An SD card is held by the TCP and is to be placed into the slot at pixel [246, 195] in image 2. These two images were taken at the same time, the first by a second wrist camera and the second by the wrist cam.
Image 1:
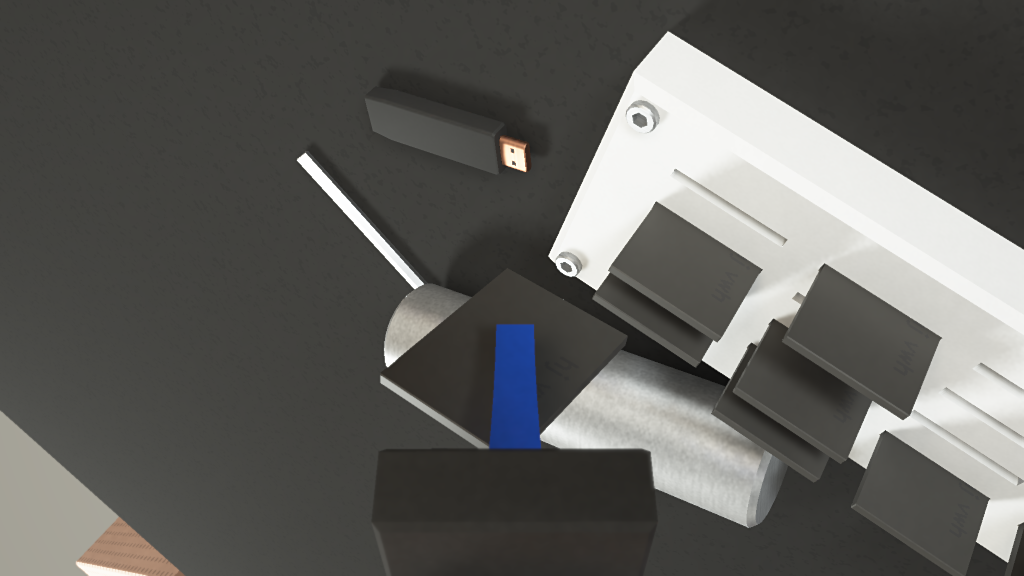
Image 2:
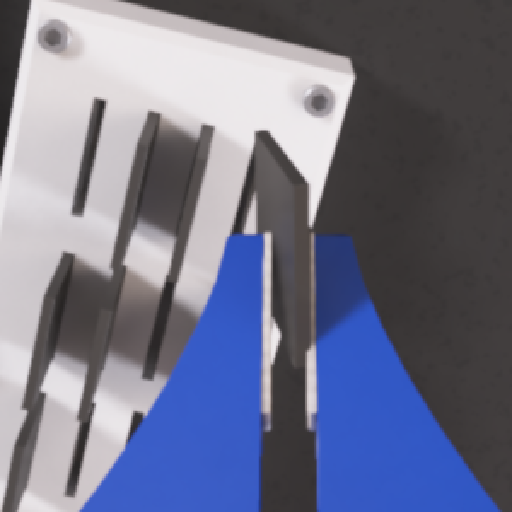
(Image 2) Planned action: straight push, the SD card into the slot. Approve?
No. Swing the SD card's tail end 9° left and 6° away from the camera, pivoting on its leading end. Twist it 15° clockwise, as seen from its tail end. Shift the SD card 0.3 cm left and 1.3 cm away from the camera. Then push it straight in.
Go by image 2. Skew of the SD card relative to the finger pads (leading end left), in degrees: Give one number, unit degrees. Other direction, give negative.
10
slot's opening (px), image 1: (728, 207)
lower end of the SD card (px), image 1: (565, 304)
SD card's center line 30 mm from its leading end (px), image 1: (450, 411)
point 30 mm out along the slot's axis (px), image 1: (657, 315)
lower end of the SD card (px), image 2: (262, 206)
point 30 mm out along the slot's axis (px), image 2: (242, 261)
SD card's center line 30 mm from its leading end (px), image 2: (299, 273)
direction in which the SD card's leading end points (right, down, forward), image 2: [-0.18, -0.25, 0.95]
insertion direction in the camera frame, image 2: [-0.02, -0.34, 0.94]
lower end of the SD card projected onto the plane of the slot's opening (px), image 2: (263, 130)
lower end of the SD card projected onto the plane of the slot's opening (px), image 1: (666, 168)
